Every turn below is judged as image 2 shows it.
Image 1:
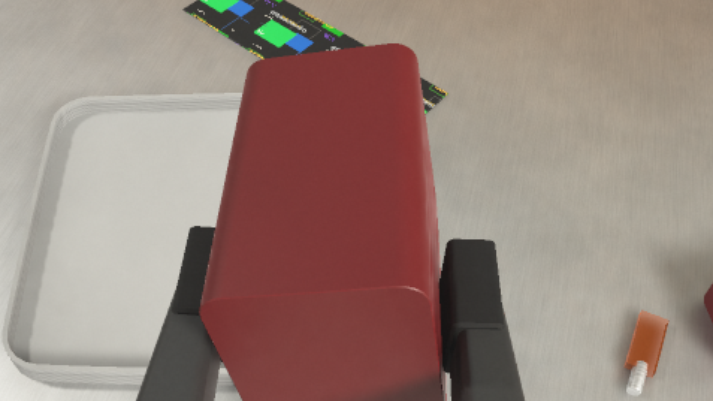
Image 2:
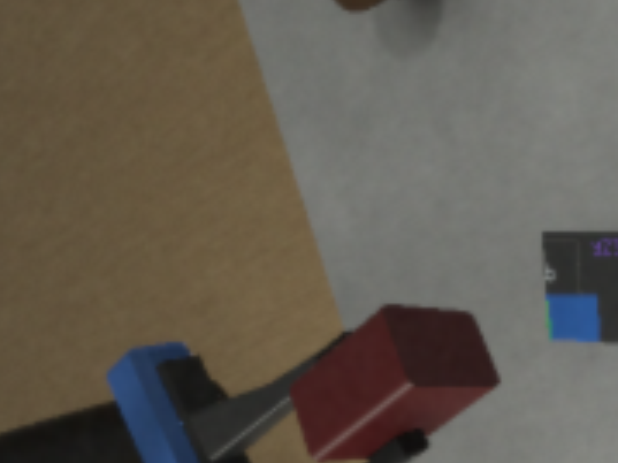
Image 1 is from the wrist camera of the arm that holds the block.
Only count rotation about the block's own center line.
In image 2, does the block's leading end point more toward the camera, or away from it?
toward
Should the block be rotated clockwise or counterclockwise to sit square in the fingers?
counterclockwise
